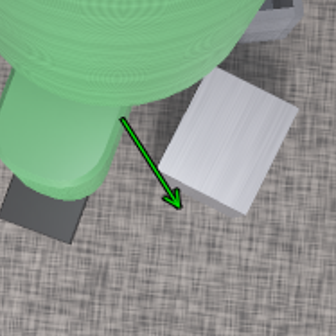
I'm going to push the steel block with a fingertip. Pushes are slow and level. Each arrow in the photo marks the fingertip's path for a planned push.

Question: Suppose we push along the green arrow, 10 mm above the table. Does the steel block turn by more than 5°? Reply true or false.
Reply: true
